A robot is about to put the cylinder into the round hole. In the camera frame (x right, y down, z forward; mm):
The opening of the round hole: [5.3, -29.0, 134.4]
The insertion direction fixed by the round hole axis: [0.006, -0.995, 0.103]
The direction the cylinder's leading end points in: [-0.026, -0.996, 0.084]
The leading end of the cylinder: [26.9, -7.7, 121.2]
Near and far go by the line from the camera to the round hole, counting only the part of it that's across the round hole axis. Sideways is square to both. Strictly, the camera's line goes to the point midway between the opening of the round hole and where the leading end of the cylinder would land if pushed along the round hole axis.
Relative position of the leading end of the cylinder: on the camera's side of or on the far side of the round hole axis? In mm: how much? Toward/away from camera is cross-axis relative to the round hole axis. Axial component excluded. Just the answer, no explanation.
camera's side, 8 mm

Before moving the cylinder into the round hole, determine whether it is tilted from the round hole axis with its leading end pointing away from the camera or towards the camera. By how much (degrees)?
towards, 1°

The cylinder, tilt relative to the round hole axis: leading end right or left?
left

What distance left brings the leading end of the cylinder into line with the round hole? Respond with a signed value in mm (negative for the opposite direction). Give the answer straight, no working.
23
